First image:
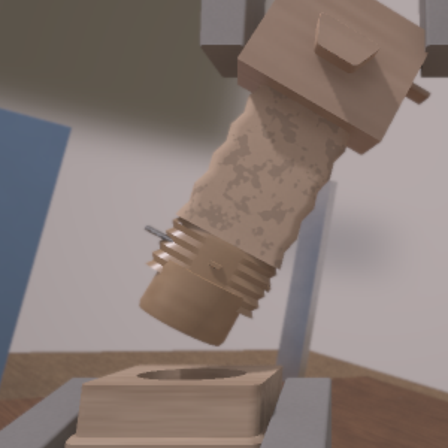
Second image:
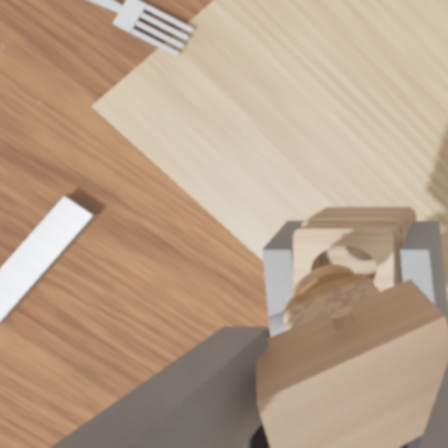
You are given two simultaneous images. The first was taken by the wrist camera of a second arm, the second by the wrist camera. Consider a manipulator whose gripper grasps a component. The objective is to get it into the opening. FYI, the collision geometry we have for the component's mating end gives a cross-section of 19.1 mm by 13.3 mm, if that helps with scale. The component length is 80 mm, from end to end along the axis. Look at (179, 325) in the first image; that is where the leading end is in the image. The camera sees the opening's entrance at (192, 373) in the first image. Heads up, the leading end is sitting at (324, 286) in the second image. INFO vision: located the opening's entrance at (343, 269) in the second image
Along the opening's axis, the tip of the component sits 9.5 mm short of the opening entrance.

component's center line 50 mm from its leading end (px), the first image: (300, 119)
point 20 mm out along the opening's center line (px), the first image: (200, 272)
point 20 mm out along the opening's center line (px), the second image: (320, 292)
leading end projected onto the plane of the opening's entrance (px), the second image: (335, 276)
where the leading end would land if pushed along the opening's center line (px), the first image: (175, 375)
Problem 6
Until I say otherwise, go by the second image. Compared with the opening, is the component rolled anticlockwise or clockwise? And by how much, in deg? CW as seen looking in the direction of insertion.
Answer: anticlockwise, 15°
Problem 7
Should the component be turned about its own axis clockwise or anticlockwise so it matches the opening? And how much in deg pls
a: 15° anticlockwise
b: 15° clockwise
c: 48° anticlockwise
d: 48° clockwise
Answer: b
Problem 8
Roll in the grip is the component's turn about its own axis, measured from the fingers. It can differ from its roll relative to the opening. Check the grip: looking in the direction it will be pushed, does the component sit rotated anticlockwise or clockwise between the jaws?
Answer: It sits rotated anticlockwise between the jaws.
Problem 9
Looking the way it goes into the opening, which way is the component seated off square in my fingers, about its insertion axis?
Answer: Counterclockwise
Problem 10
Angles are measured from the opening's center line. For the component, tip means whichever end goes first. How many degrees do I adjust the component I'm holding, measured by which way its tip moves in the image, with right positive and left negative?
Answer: 27°
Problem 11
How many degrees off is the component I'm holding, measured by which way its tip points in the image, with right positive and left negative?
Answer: -27°
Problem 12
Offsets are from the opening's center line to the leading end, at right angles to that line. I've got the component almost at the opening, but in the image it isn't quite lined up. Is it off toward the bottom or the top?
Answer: bottom
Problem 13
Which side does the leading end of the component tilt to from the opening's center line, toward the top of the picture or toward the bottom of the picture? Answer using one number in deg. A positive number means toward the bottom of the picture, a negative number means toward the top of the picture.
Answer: 2
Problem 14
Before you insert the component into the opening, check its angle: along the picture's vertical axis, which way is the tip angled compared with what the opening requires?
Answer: Down
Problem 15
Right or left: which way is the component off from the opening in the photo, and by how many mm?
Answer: Left, 2.8 mm
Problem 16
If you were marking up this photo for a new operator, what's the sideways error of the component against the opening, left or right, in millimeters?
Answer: Left, 2.8 mm
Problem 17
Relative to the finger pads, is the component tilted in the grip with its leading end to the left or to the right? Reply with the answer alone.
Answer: left
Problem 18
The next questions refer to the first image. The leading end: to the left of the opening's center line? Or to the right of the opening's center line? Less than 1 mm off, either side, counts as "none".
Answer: left
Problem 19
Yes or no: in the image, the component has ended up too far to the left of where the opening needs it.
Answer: Yes
